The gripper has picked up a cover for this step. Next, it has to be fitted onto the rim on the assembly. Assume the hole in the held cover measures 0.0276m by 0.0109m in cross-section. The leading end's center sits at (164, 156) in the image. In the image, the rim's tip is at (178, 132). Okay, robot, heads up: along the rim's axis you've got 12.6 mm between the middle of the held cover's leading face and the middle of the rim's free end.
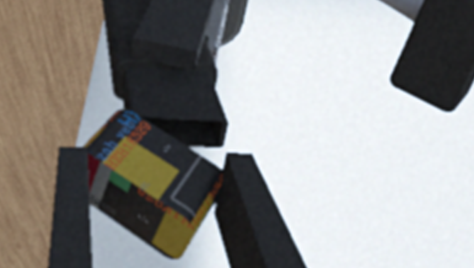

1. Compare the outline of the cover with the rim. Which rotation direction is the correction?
Counterclockwise
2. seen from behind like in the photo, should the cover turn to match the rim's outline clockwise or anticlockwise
anticlockwise
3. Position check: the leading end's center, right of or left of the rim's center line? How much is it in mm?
5 mm left
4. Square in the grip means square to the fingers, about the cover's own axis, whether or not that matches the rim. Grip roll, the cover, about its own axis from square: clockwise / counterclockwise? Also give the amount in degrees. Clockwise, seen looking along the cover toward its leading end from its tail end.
10° clockwise
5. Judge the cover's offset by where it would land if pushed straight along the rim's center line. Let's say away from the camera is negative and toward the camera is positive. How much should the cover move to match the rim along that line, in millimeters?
-4 mm
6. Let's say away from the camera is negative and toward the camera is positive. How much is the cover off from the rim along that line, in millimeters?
+4 mm
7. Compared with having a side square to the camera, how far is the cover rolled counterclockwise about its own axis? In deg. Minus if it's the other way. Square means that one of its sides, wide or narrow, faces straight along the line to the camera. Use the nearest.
+10
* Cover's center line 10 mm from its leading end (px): (145, 180)
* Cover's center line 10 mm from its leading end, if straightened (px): (170, 184)
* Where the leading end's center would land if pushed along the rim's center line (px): (157, 125)
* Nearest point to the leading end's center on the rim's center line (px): (186, 163)
